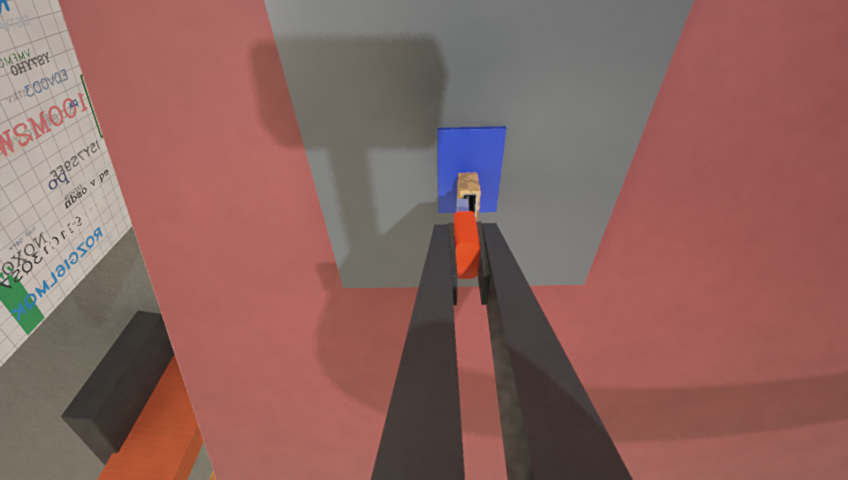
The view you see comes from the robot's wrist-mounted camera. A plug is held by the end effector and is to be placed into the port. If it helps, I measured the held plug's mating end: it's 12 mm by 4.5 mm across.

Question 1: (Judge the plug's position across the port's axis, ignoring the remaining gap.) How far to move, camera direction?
1 mm away from the camera.

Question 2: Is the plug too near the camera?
Yes

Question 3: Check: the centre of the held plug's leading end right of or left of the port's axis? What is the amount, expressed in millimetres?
Left, 3 mm

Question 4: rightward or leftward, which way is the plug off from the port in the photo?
leftward

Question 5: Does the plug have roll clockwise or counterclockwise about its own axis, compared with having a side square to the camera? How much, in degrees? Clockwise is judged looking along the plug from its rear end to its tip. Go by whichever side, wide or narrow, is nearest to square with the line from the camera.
Clockwise, 5.9°

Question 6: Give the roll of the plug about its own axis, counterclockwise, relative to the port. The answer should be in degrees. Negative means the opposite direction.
0.8
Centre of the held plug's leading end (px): [461, 210]
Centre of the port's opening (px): [469, 206]
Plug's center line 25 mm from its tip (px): [466, 252]
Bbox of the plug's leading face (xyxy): [456, 198, 467, 221]

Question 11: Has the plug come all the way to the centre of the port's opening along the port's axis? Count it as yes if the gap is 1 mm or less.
No
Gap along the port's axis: 3 mm
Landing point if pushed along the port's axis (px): [461, 206]
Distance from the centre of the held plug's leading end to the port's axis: 3 mm
